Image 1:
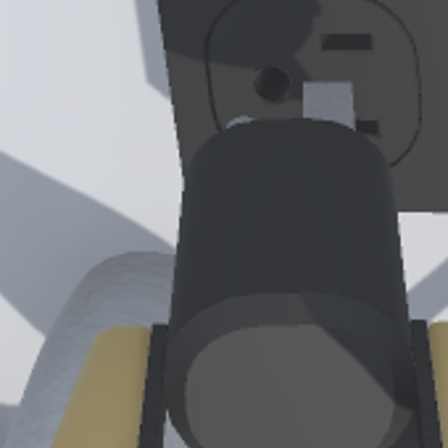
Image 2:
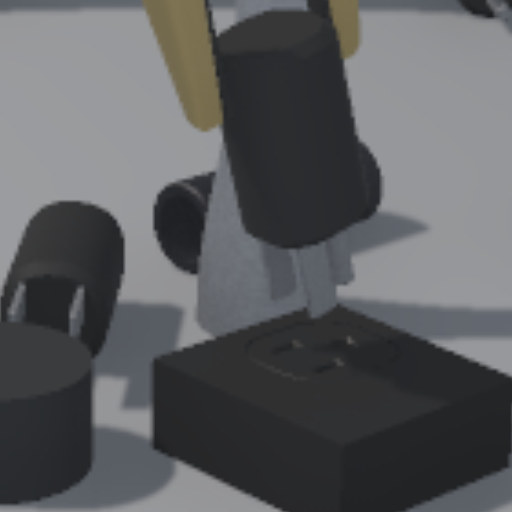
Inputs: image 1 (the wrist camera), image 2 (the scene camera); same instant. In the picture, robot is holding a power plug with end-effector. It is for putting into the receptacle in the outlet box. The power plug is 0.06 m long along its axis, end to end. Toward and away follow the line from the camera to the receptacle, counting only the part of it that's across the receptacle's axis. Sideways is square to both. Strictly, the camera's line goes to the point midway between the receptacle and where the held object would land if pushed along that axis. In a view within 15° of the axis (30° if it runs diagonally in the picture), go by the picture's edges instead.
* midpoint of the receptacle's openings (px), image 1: (312, 85)
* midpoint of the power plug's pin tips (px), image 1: (288, 130)
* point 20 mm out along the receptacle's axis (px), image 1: (275, 148)
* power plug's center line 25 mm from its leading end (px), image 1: (288, 227)
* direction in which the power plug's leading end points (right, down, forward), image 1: [-0.01, -0.53, 0.85]
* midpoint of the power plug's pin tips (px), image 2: (322, 293)
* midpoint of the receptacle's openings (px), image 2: (322, 350)
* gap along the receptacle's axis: 12.6 mm
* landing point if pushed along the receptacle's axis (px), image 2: (320, 348)
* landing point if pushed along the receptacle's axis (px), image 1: (311, 91)

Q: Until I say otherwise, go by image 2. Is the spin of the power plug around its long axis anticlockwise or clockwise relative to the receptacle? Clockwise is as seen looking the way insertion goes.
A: clockwise

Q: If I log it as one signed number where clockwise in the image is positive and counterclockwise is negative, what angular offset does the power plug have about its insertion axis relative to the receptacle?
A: 5°

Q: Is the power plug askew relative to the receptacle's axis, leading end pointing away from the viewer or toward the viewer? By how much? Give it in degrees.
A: 8° away

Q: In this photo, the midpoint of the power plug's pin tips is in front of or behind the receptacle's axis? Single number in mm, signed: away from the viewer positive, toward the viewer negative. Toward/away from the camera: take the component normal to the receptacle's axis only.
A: +0.8

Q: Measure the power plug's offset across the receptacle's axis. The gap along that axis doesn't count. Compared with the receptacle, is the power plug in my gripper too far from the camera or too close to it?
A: It's too far from the camera.

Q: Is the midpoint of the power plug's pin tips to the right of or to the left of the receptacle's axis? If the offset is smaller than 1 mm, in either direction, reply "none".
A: none

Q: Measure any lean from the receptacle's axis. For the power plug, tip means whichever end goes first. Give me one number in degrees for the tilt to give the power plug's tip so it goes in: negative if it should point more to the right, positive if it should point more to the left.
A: +12°

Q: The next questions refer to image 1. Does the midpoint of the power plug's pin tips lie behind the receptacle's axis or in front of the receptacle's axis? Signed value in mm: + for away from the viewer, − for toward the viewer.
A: +0.9

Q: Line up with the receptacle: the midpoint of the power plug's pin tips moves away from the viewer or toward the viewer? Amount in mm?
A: 0.9 mm toward
